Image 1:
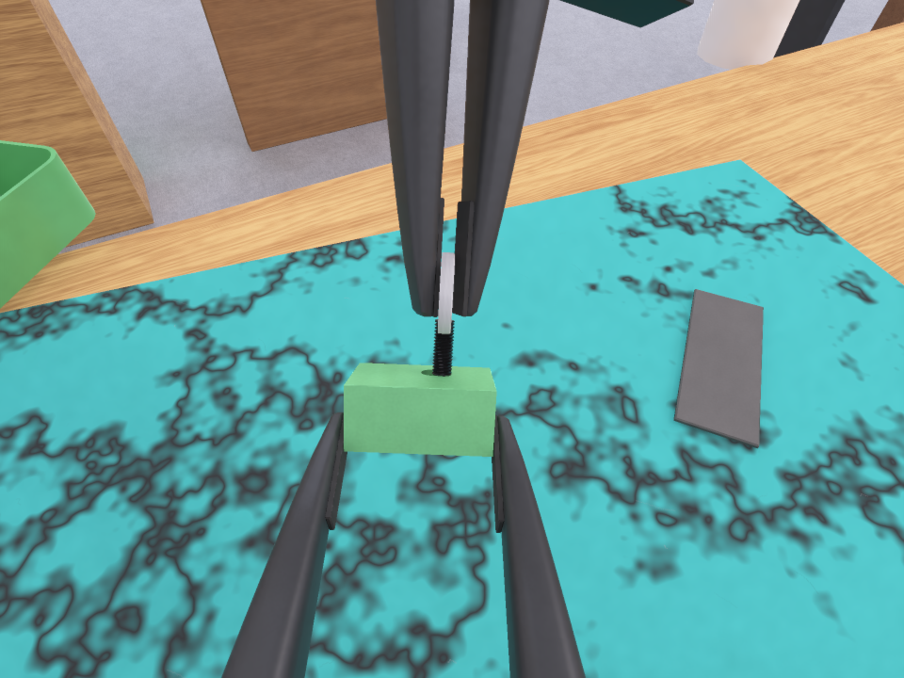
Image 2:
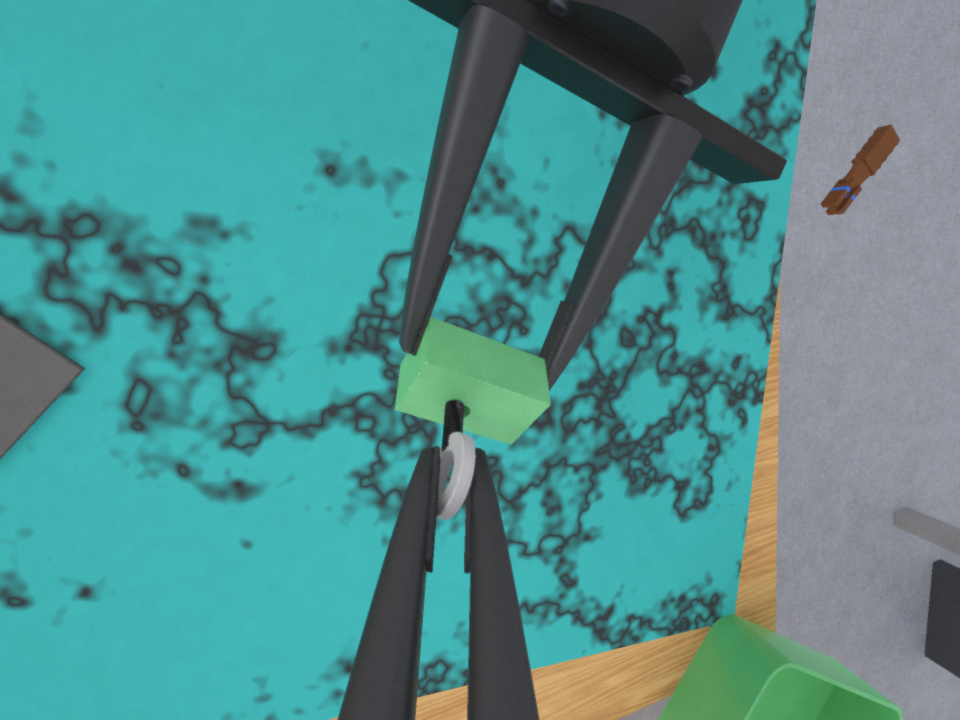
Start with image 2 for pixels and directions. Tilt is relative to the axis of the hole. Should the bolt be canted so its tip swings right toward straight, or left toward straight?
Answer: Left
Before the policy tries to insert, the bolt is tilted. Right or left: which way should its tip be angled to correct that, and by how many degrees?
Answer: Left, 2 degrees
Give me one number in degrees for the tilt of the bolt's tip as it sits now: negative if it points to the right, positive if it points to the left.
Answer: -2°
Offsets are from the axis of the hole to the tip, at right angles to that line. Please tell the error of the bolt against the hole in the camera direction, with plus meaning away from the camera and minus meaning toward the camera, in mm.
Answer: -3.0 mm
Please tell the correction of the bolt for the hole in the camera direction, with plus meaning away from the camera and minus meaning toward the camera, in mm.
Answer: +3.0 mm
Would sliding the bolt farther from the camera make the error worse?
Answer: No
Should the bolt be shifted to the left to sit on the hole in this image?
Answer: No
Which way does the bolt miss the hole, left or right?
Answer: left
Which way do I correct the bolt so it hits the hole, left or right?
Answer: right
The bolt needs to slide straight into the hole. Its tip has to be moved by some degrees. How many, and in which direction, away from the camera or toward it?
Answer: 2 degrees, away from the camera.
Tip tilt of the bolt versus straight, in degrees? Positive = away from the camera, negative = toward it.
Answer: -2°
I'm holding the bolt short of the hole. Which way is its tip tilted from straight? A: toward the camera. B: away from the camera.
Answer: A
